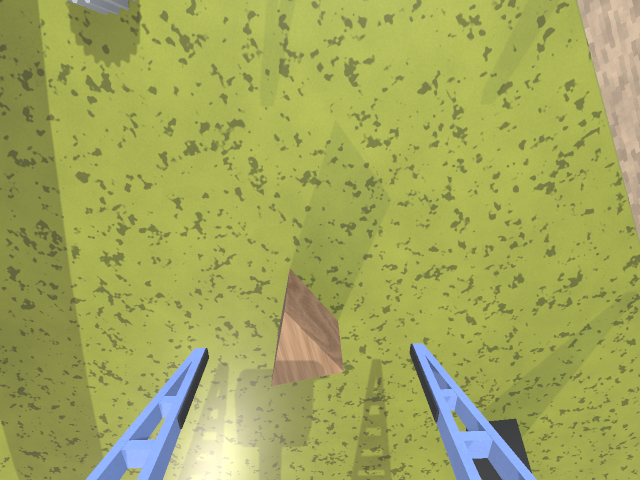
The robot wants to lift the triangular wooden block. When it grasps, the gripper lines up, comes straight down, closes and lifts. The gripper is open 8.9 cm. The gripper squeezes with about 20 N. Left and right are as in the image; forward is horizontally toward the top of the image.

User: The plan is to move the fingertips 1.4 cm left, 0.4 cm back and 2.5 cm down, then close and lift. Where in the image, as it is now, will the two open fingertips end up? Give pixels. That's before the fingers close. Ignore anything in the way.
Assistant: [195, 325] and [368, 322]

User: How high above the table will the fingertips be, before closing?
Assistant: 2.8 cm

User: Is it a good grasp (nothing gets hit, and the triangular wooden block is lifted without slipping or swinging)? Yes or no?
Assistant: Yes

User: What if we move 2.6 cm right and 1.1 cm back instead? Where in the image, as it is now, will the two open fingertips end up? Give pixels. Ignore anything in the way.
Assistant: [270, 371] and [464, 366]

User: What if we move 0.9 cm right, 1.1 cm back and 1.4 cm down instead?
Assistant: [238, 350] and [419, 346]

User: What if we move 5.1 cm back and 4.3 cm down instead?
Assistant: [238, 369] and [383, 366]

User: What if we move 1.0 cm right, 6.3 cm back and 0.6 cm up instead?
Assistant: [242, 460] and [420, 455]

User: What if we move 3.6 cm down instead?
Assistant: [227, 305] and [392, 302]

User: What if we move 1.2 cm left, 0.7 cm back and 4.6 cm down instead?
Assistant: [211, 306] and [367, 303]

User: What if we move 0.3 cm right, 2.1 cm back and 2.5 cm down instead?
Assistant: [231, 350] and [398, 347]

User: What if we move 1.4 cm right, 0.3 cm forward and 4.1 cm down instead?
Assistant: [254, 295] and [416, 291]
